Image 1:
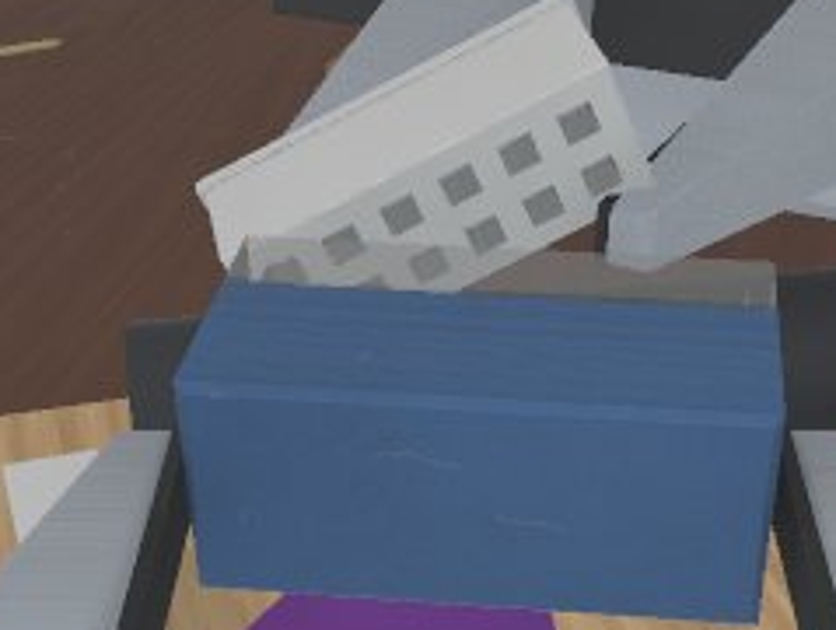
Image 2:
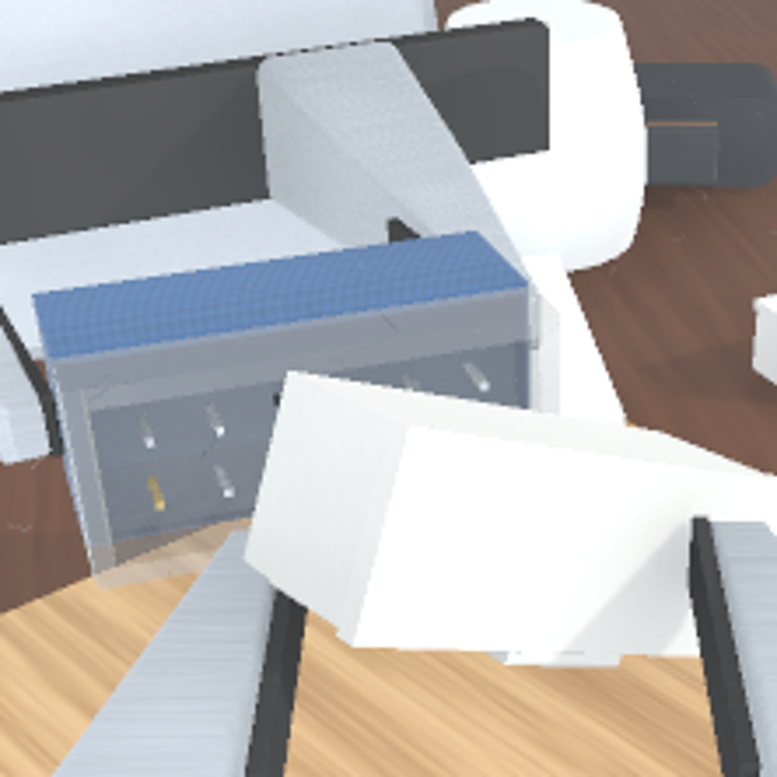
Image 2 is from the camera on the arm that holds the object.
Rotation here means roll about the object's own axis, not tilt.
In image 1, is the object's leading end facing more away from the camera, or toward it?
toward

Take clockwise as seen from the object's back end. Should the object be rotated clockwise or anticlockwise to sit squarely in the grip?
anticlockwise

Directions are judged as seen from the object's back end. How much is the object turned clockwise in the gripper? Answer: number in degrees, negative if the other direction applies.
21

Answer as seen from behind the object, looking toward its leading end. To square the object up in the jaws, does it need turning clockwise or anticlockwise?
anticlockwise

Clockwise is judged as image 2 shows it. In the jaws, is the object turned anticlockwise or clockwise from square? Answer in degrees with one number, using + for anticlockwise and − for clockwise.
-21
